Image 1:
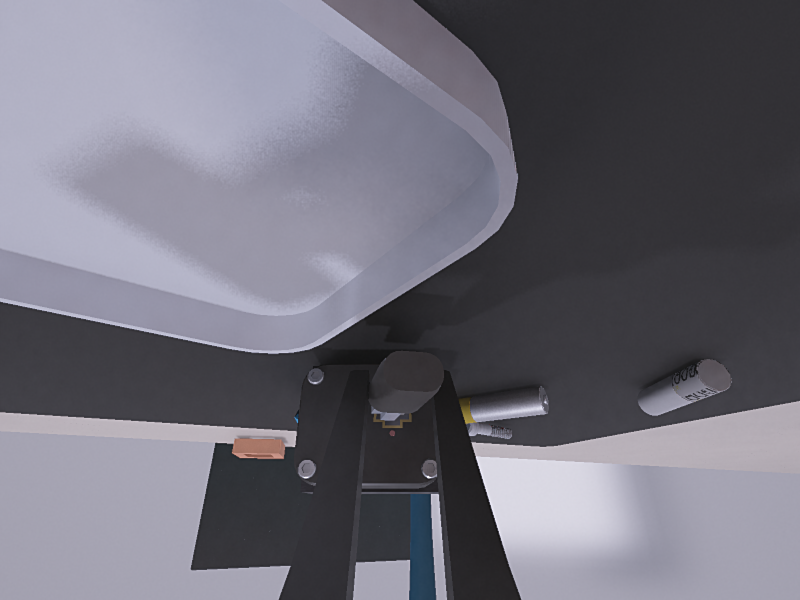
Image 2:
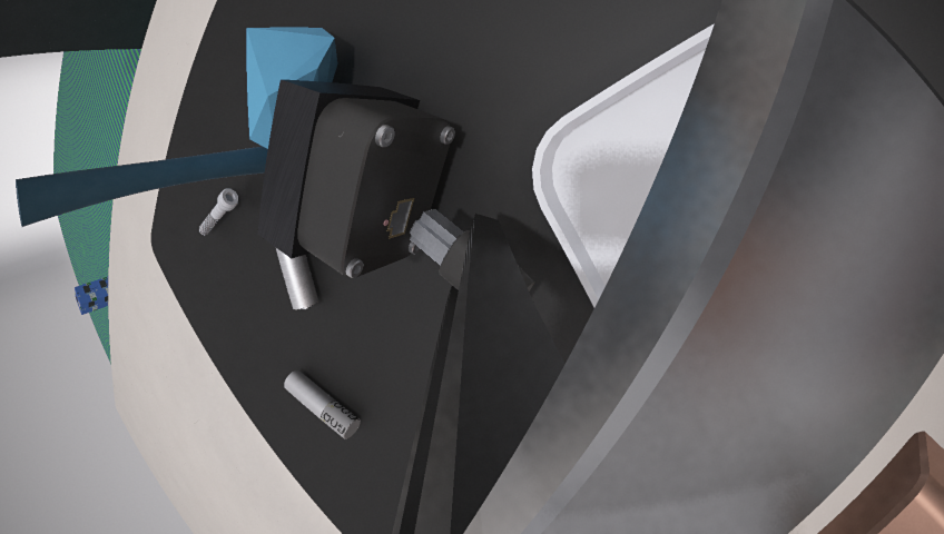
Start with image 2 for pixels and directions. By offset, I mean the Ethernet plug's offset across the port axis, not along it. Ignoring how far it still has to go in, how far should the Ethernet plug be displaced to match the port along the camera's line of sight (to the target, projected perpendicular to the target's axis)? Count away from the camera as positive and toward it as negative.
+0.8 mm
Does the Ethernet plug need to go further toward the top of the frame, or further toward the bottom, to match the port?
Further toward the bottom
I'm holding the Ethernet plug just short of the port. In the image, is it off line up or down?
up
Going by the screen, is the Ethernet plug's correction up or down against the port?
The correction is down on the screen.
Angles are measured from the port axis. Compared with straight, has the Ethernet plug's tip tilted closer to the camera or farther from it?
Closer to the camera.
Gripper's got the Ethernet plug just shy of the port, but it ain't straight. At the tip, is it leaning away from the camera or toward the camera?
Toward
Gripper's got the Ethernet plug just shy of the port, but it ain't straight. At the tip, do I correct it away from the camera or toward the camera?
Away
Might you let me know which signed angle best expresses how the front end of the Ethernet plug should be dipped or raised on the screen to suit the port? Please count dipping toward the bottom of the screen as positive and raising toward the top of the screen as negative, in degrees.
+11°
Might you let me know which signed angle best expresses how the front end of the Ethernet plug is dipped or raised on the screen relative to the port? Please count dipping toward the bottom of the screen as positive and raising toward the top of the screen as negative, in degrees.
-11°
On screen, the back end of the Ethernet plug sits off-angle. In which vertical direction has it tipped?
Down
